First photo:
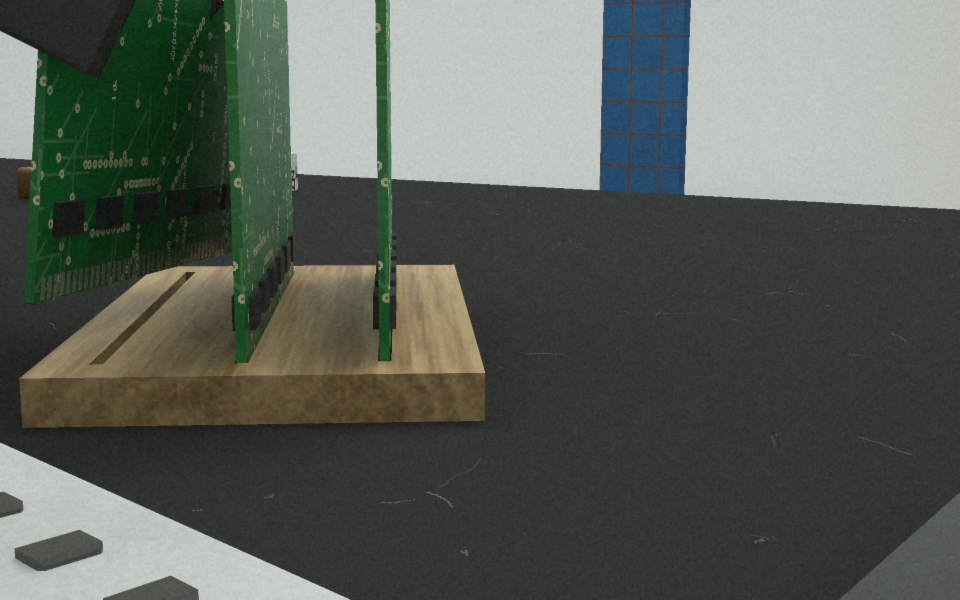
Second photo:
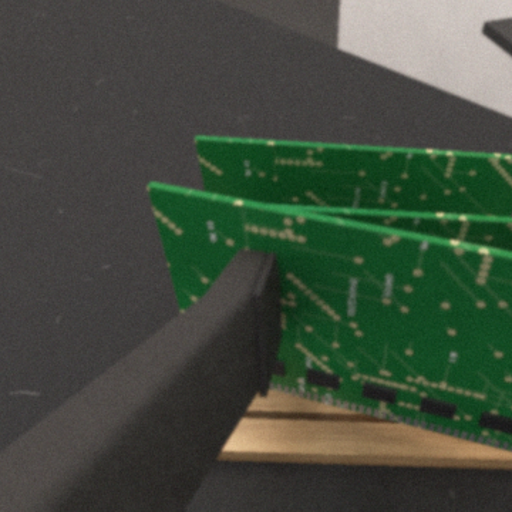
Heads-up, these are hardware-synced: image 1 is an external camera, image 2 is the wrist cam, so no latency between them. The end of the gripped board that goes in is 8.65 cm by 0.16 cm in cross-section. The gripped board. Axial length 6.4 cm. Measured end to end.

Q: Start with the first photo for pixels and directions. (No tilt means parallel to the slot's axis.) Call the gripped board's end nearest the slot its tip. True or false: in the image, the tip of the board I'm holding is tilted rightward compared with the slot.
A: False
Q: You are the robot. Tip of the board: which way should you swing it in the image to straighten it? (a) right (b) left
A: a
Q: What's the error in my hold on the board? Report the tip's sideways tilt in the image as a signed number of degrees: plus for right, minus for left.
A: -6°
